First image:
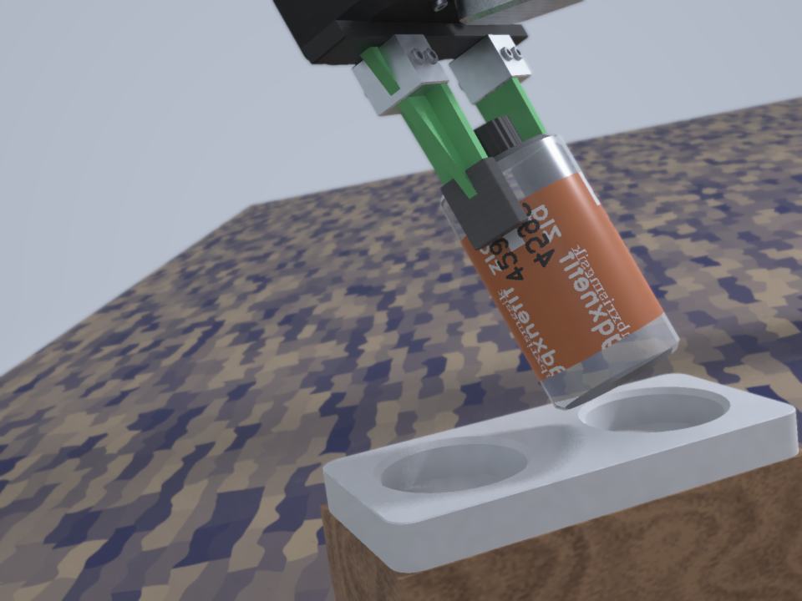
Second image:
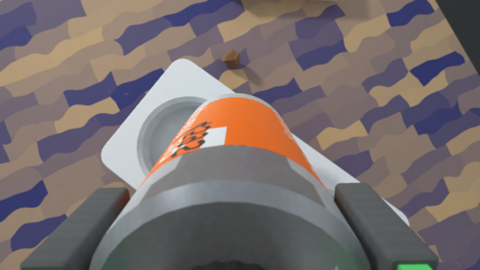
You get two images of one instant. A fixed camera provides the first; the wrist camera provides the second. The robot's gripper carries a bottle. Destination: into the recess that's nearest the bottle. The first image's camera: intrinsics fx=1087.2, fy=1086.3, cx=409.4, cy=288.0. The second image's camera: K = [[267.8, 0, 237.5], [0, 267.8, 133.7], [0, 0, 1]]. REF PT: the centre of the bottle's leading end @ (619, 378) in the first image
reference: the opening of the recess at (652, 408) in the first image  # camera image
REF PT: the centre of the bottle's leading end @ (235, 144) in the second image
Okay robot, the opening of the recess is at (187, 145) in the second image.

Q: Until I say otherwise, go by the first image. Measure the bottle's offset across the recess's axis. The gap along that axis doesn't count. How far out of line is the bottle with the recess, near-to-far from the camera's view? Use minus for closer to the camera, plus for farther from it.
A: -22 mm
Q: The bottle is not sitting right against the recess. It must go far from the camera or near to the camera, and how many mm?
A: Far from the camera, by 22 mm.
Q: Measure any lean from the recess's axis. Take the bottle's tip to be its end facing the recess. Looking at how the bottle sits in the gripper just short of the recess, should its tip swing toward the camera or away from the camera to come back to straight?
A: Its tip should swing 10° away from the camera.
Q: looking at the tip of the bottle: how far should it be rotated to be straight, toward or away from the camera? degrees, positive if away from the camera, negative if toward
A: +10°
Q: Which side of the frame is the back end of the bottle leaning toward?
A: Left
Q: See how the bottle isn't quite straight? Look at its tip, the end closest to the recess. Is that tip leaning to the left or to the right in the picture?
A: Right
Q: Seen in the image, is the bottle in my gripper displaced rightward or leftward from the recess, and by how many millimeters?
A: Leftward, 10 mm
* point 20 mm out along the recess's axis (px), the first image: (647, 350)
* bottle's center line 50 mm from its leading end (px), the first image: (540, 241)
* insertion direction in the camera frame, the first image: [0.13, 0.98, 0.17]
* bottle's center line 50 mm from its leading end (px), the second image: (233, 212)
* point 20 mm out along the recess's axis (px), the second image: (178, 140)
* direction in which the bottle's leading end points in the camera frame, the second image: [0.00, -0.30, 0.95]
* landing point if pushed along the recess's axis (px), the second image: (235, 148)
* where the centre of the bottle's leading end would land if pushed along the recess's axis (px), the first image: (624, 431)
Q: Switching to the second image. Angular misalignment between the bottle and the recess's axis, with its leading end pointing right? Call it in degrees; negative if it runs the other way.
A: 0
